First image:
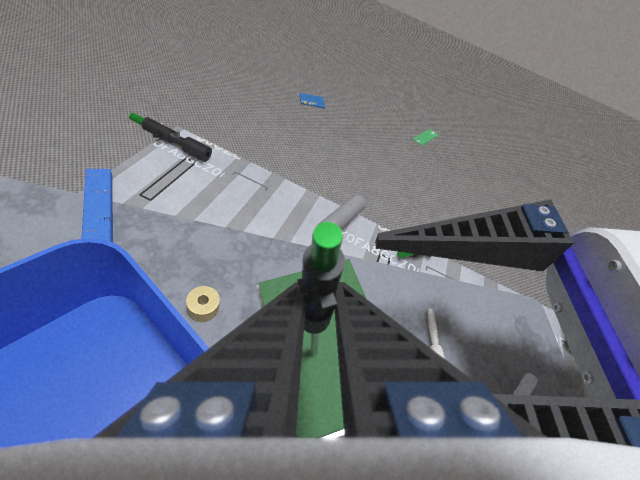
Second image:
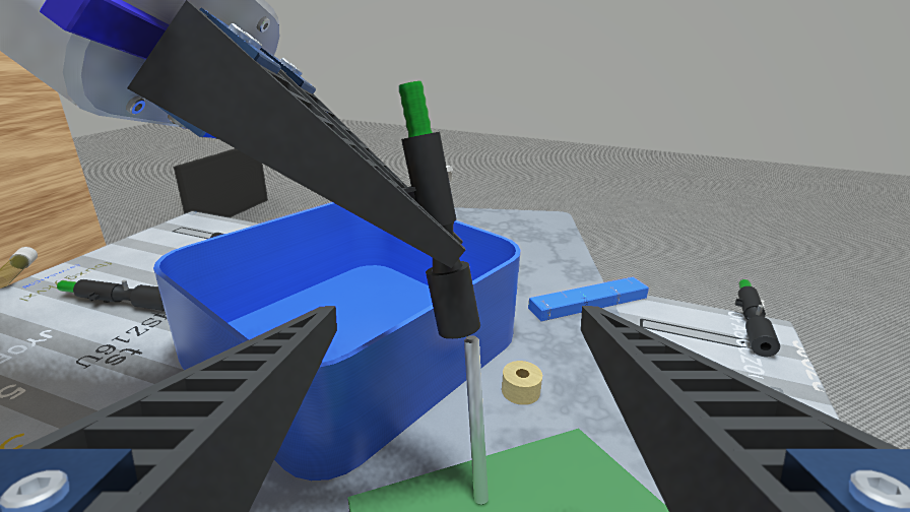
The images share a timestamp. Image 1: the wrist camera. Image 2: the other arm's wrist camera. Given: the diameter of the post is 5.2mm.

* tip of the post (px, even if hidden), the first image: (316, 312)
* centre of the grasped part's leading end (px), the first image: (314, 317)
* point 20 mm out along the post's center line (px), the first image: (316, 294)
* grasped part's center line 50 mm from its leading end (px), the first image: (320, 279)
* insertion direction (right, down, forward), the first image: [-0.02, 0.57, 0.82]
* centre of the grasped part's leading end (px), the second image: (459, 329)
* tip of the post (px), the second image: (471, 337)
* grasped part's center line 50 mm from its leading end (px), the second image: (430, 184)
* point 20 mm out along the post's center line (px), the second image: (467, 280)
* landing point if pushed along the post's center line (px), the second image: (460, 337)
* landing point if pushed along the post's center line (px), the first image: (314, 320)
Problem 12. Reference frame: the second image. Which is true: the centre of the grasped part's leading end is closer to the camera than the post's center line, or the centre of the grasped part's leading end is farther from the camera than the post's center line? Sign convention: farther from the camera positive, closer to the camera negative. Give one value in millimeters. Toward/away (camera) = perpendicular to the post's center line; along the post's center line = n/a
0.6
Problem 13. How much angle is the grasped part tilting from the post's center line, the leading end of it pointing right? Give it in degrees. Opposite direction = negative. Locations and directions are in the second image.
7
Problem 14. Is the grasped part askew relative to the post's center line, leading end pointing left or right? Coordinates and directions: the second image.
right
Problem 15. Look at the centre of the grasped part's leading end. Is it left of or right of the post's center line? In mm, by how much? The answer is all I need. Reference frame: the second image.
left, 3.8 mm
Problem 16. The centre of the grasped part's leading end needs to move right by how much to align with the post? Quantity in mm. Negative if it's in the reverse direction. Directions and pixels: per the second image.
3.8
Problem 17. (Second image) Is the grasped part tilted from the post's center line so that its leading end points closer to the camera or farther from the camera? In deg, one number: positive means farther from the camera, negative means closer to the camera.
2
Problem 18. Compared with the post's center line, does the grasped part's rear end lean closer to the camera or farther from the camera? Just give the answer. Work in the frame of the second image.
closer
